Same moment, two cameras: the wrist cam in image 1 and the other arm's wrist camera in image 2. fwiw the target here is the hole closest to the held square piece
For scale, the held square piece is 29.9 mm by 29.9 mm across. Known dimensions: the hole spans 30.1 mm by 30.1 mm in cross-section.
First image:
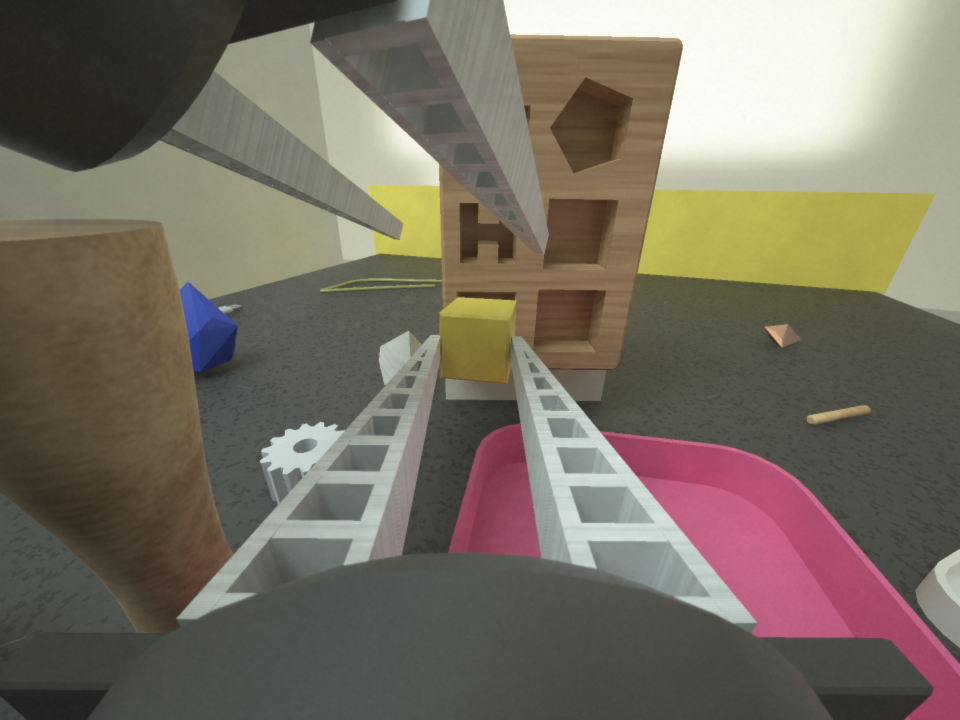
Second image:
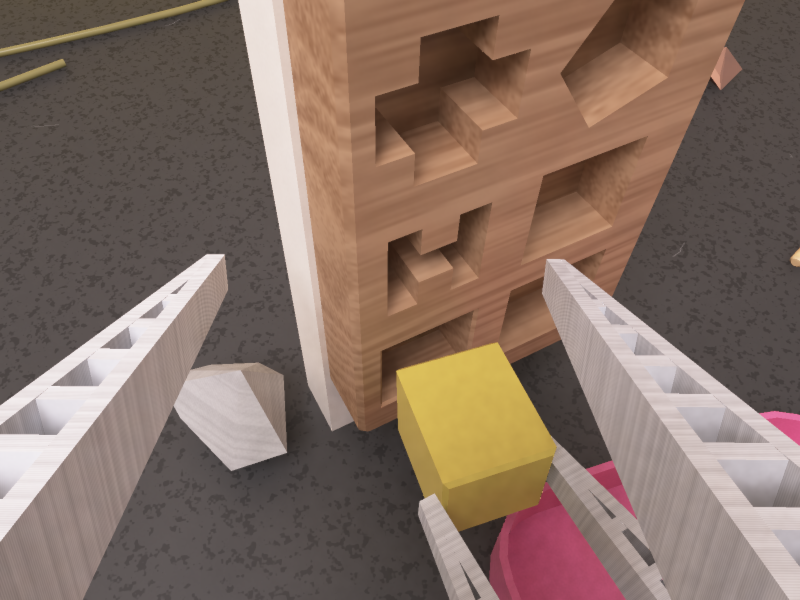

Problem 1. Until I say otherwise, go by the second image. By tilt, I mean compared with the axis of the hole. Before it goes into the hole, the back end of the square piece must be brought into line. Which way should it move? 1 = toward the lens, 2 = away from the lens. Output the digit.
2

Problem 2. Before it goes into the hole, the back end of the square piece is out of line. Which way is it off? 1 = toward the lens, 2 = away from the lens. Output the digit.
1

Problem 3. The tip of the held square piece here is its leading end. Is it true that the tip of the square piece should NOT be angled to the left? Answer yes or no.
no

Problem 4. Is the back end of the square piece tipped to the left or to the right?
left
